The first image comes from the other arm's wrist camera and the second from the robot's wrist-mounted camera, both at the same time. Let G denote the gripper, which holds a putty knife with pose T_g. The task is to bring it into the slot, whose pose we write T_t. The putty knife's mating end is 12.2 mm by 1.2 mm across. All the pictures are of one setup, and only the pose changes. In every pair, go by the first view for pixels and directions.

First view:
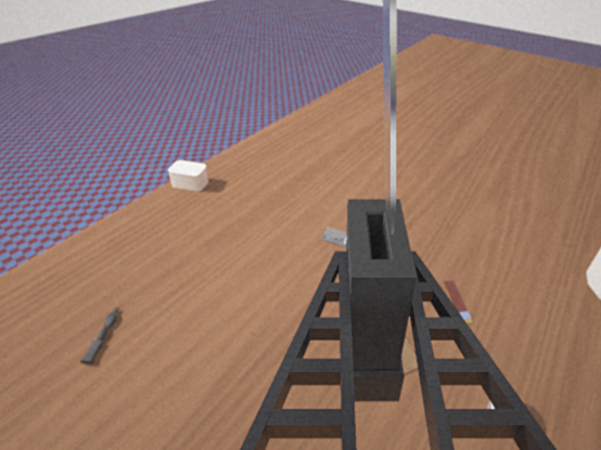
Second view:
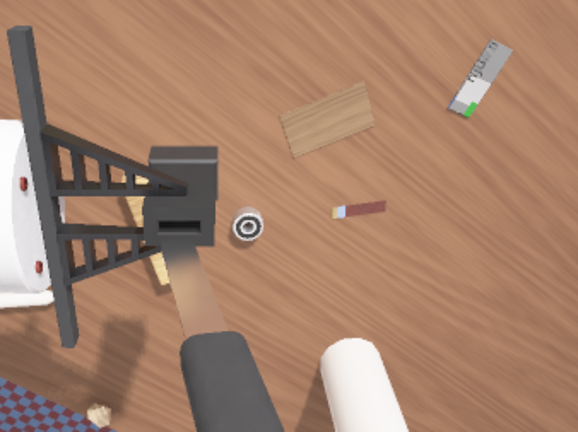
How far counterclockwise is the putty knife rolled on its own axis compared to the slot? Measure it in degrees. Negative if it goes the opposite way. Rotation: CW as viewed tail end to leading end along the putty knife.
0
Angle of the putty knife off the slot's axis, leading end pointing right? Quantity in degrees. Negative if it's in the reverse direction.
5
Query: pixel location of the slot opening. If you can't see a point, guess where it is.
(378, 233)
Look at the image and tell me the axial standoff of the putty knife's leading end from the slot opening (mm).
5.8

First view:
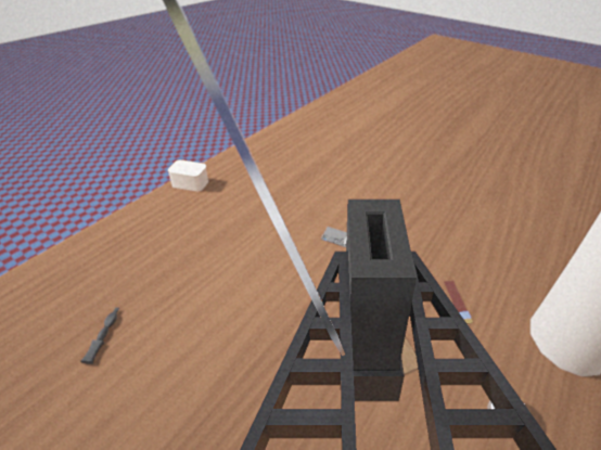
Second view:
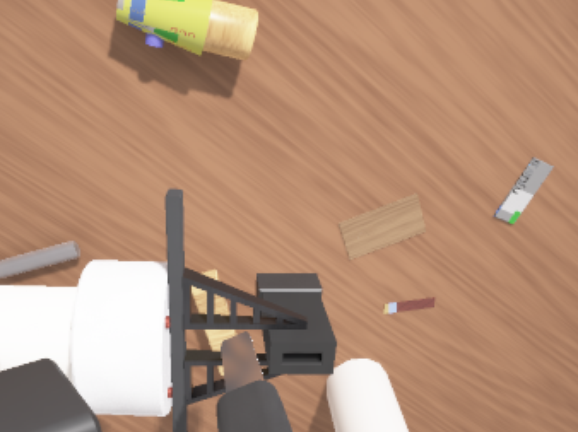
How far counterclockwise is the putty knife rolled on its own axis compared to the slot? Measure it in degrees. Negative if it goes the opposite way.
23
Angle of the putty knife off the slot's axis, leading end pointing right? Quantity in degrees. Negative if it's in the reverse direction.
15
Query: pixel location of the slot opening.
(378, 233)
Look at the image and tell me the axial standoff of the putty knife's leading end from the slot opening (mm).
2.9

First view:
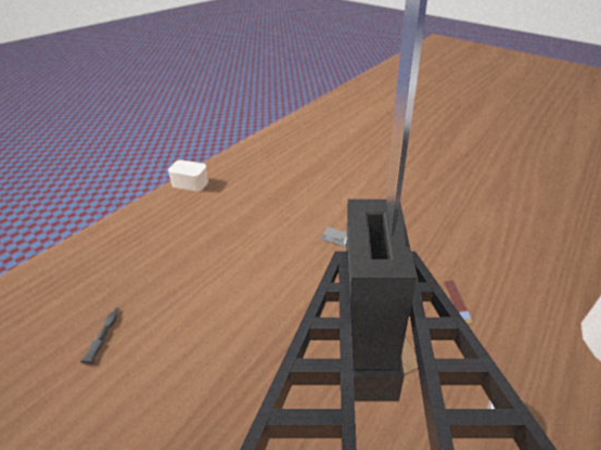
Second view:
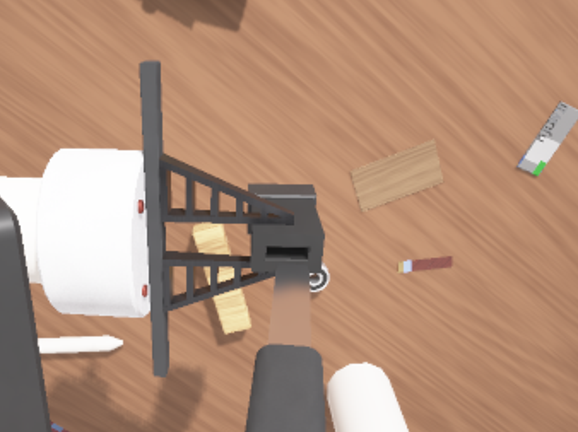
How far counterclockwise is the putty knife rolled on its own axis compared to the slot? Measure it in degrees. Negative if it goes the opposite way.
0
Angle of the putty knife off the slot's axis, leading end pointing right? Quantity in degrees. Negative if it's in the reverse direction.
0
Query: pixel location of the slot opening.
(378, 233)
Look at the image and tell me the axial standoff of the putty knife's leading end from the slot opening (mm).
3.2

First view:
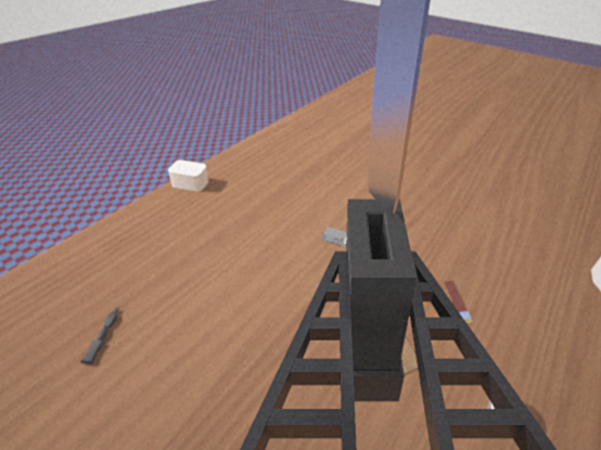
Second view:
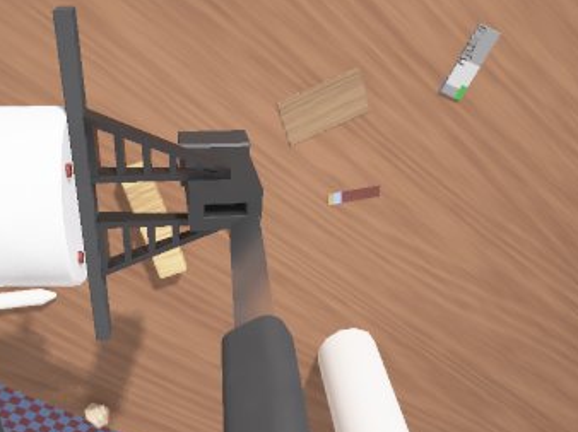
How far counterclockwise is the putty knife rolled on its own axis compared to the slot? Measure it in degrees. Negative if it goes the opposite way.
32
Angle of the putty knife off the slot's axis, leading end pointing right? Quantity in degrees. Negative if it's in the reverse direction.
-1
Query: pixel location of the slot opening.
(378, 233)
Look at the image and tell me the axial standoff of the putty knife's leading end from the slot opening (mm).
5.2
